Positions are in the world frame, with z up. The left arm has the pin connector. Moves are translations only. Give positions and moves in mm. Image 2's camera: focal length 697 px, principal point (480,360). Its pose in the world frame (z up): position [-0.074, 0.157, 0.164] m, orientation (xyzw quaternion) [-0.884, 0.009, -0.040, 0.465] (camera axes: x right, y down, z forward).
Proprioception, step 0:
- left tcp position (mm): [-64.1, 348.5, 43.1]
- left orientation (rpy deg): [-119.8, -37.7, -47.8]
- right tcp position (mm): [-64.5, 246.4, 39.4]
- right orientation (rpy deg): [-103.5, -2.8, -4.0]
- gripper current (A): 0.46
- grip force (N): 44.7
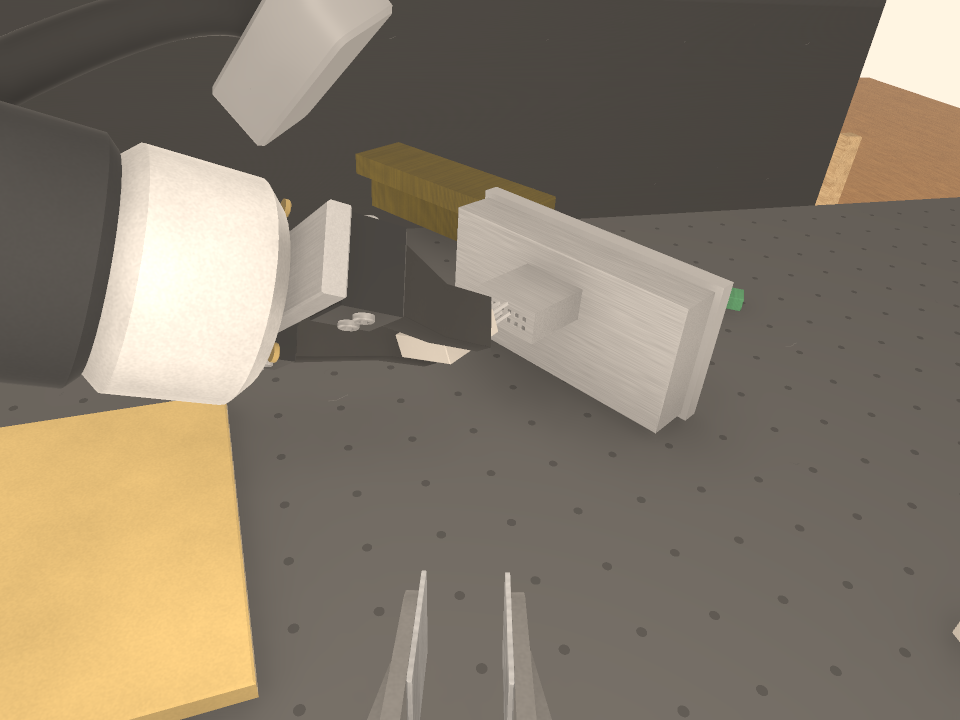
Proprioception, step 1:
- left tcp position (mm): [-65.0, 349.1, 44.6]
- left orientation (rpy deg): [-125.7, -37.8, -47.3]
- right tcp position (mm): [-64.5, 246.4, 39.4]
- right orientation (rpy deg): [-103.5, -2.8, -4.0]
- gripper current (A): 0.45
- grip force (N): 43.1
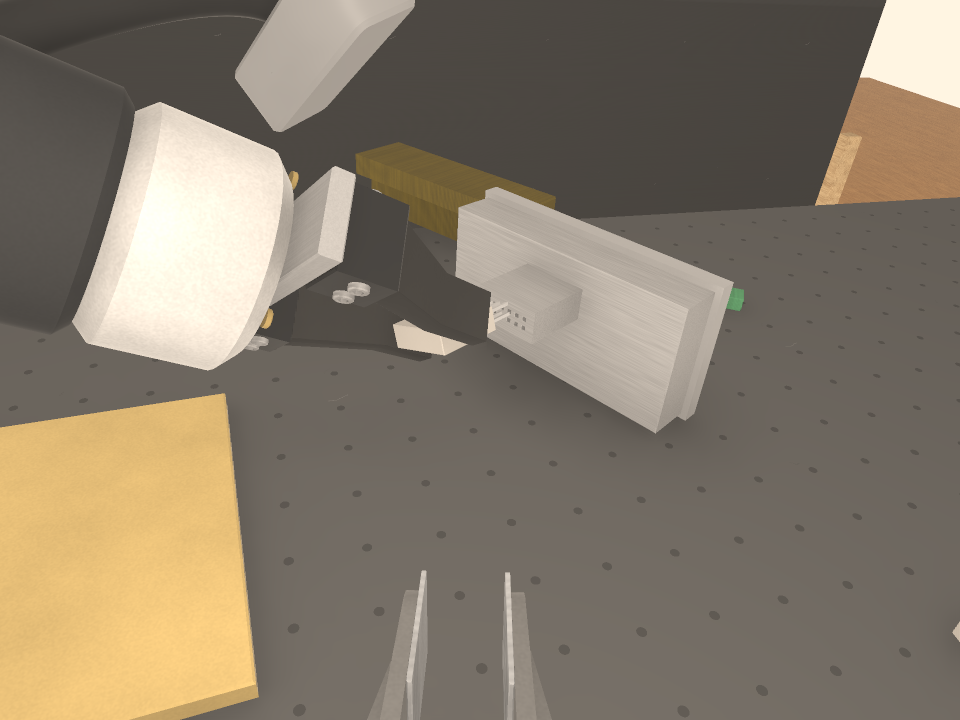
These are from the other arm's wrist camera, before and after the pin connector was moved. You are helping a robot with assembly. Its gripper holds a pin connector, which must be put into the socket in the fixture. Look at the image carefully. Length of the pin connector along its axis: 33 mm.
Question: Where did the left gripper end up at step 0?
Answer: [-64.1, 348.5, 43.1]

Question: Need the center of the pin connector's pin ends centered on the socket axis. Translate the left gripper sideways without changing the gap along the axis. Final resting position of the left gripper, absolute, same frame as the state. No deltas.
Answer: [-65.0, 349.1, 38.2]
